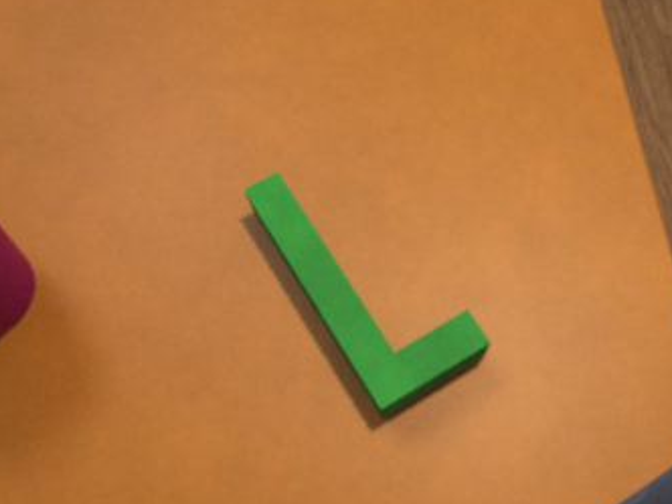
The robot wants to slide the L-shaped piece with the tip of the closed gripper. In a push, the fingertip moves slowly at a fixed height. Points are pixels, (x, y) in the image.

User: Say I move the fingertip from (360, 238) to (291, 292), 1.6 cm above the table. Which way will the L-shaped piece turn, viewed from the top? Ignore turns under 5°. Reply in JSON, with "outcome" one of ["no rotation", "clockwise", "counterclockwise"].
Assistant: {"outcome": "counterclockwise"}
